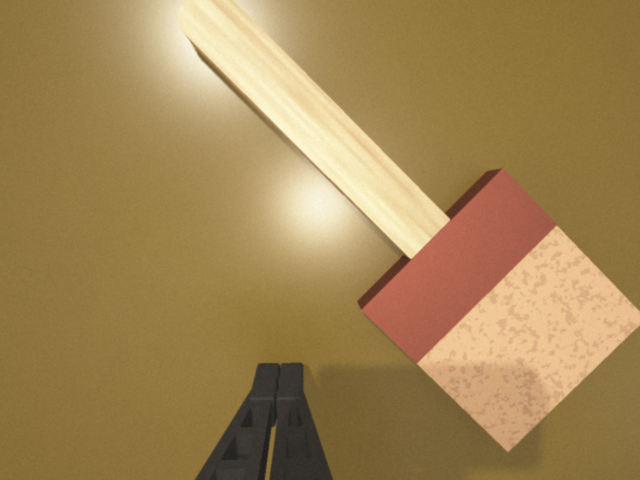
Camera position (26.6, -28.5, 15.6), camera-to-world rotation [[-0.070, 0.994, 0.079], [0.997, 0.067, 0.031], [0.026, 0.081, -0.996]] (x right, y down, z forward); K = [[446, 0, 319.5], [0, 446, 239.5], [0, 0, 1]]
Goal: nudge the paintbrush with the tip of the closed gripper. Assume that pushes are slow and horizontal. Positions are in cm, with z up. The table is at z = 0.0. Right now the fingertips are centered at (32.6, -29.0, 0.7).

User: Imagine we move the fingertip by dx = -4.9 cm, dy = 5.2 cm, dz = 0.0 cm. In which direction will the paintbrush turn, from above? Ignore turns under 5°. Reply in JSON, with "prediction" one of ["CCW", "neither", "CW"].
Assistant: {"prediction": "neither"}

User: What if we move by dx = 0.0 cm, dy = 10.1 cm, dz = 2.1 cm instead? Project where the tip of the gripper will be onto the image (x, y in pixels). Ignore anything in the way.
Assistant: (609, 421)

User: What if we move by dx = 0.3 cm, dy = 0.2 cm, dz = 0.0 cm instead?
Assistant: (284, 384)
